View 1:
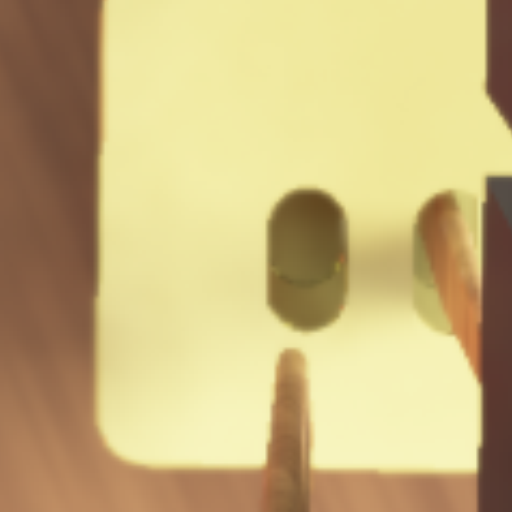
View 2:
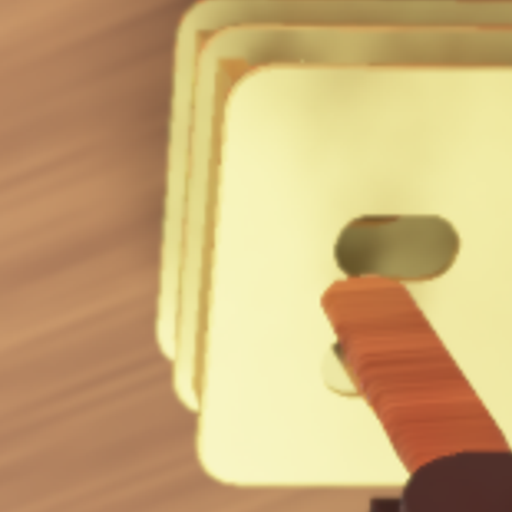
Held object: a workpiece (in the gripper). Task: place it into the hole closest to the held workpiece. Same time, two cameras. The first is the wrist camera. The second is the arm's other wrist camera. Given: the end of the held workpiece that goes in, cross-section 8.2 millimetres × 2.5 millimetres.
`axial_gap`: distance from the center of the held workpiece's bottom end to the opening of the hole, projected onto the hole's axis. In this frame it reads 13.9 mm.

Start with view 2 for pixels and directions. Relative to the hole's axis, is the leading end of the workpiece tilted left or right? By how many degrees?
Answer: Right, 3°

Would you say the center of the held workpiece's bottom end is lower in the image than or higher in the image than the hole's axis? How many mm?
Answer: Higher, 1 mm

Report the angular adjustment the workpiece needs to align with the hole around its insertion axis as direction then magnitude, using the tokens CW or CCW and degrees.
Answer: CW 7

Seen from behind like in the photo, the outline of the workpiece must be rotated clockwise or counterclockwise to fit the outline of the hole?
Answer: clockwise

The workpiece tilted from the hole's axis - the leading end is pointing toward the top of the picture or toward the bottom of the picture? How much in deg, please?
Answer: Down, 1°

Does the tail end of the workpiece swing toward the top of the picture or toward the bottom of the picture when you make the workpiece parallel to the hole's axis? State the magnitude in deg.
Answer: Down, 1°
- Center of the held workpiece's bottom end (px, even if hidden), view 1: (296, 382)
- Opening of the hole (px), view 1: (307, 259)
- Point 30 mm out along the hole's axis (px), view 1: (309, 339)
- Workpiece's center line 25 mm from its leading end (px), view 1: (288, 487)
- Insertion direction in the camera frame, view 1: [0.01, -0.02, 1.00]
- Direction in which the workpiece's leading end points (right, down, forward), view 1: [0.03, -0.06, 1.00]
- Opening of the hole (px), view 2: (397, 248)
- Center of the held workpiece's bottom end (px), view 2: (356, 284)
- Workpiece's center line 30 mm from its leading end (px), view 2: (424, 401)
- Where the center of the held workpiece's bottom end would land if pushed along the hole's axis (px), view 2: (325, 239)
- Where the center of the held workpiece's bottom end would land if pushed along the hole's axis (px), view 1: (296, 342)

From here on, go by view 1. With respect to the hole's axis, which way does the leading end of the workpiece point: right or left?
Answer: Right

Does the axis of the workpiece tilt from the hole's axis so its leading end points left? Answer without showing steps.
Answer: No
